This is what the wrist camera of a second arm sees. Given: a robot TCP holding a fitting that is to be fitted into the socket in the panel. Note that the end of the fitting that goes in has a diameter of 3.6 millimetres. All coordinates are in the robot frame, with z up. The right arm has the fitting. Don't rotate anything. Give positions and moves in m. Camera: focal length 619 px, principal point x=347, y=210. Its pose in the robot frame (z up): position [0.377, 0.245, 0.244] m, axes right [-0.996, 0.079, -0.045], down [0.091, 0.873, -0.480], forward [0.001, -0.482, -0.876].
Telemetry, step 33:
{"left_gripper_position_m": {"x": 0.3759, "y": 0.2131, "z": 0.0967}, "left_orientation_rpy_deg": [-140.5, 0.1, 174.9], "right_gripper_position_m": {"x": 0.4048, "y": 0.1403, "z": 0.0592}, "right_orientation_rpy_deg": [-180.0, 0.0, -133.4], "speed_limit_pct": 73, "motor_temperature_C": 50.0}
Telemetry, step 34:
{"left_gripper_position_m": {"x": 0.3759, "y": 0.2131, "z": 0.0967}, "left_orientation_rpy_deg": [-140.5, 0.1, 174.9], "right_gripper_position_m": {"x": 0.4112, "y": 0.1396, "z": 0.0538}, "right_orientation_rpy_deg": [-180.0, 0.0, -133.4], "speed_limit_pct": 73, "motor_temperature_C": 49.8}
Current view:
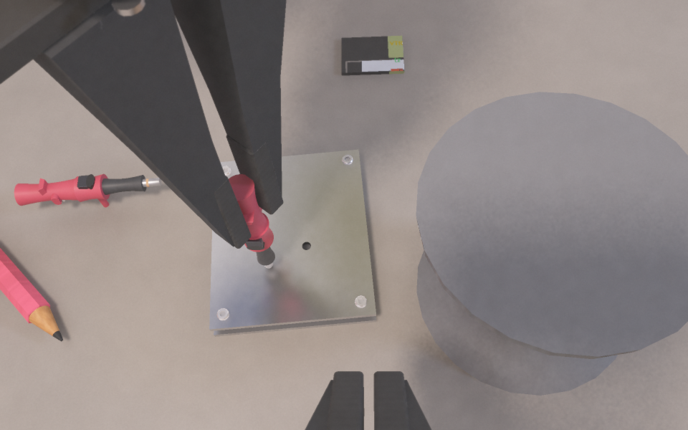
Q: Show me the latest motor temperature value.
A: 49.8 C

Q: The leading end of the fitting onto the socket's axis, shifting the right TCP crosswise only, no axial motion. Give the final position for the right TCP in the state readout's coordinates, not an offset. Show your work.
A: Now at {"x": 0.4112, "y": 0.1396, "z": 0.0538}
Move by {"x": -0.0156, "y": -0.0079, "z": 0.0000}
x: 0.4112 - 0.0156 = 0.3956
y: 0.1396 - 0.0079 = 0.1317
z: 0.0538 + 0.0000 = 0.0538
So: {"x": 0.3956, "y": 0.1317, "z": 0.0538}
